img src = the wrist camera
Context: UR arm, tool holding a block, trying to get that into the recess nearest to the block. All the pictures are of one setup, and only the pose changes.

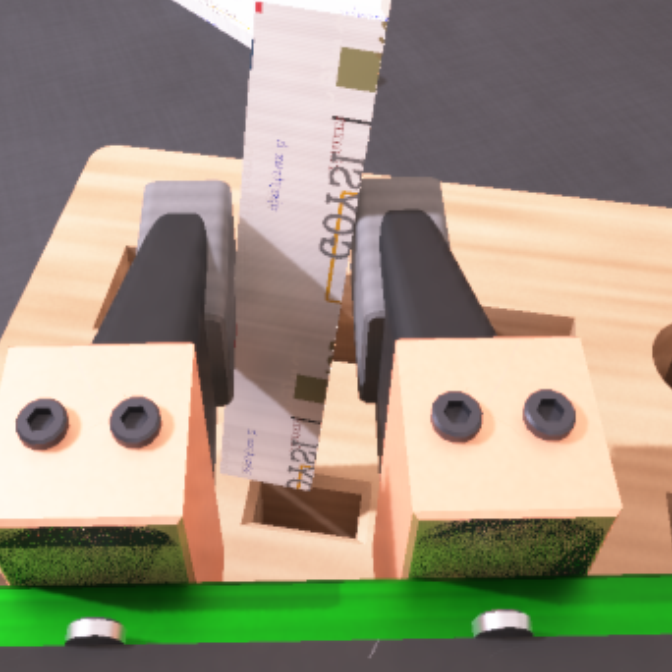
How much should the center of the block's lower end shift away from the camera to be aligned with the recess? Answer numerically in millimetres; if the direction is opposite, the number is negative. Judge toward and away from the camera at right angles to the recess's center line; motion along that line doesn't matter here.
-2.5

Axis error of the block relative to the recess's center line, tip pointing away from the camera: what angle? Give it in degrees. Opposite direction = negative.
-4

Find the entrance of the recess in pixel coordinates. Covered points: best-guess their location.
(307, 503)

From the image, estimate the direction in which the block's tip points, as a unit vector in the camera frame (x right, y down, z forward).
[-0.09, 0.81, 0.58]

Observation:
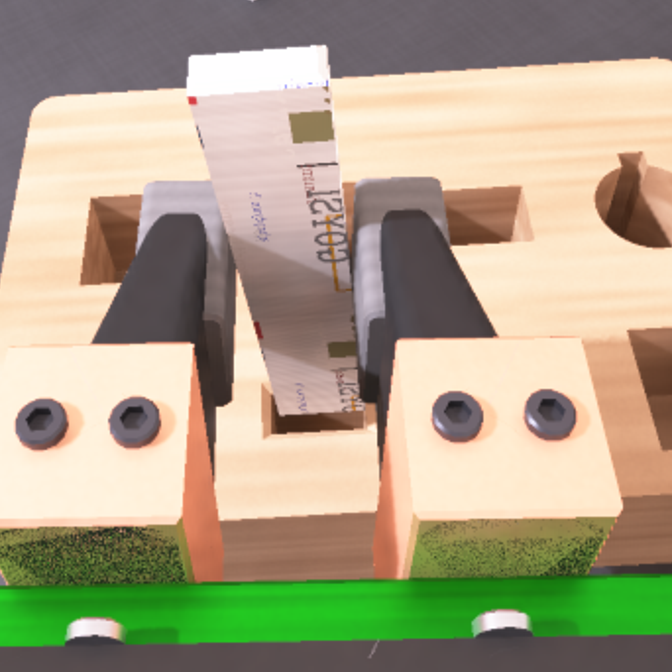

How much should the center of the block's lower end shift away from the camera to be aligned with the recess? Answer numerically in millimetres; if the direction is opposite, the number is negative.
1.7

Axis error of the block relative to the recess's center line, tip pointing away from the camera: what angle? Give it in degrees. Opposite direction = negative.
3

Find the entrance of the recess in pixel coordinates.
(317, 407)

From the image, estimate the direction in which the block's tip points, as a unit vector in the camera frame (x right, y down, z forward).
[0.10, 0.62, 0.78]

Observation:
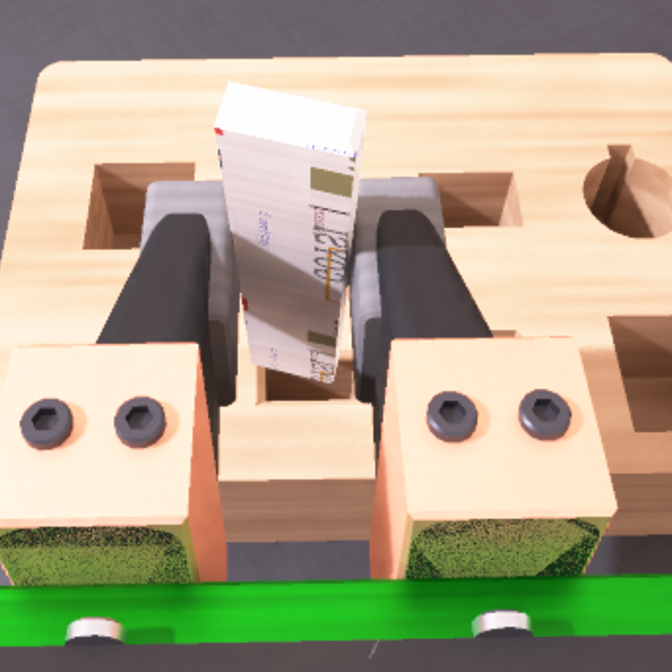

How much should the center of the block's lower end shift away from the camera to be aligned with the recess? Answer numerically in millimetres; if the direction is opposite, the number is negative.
1.6

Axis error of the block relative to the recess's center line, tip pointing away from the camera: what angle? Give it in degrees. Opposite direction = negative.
10

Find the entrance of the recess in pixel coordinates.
(310, 377)

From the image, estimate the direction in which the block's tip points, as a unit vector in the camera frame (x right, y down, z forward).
[0.00, 0.49, 0.87]

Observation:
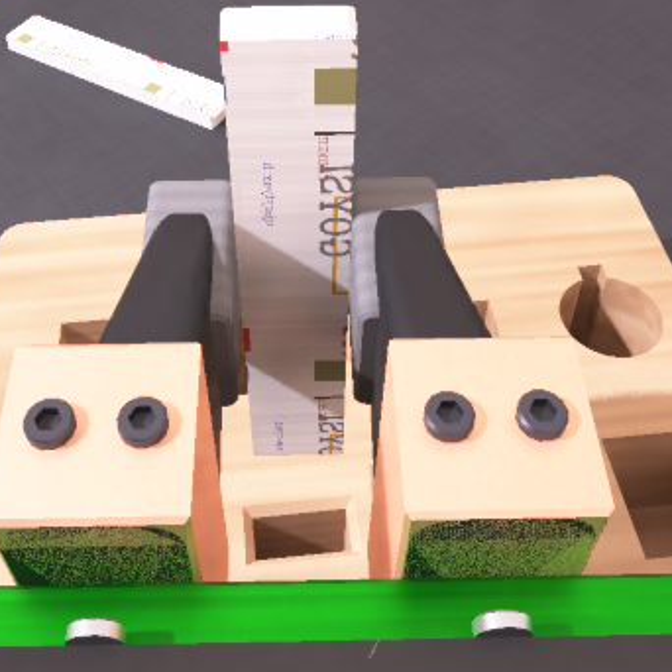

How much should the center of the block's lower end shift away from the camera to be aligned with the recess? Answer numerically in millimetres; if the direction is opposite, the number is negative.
-4.6

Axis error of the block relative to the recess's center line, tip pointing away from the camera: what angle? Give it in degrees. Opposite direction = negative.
2

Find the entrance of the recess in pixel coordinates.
(301, 529)

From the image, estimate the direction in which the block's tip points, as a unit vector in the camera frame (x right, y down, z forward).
[0.01, 0.74, 0.67]
